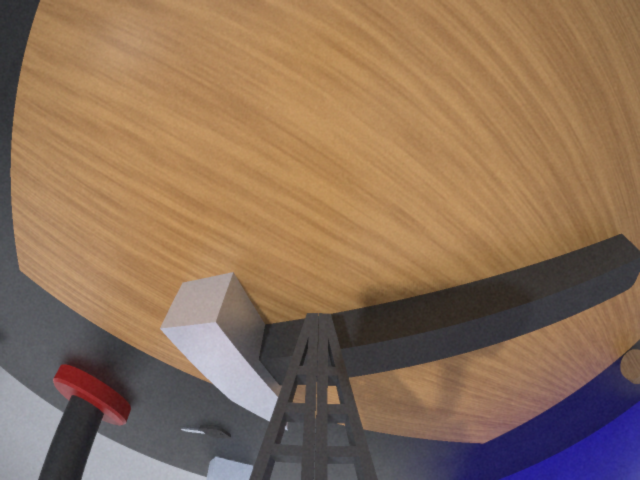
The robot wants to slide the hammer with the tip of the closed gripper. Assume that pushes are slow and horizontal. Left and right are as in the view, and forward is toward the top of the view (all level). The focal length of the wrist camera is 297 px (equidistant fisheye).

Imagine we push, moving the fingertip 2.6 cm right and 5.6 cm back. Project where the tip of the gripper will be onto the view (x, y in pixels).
(367, 384)

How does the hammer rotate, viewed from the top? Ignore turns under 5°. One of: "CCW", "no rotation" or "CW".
CW
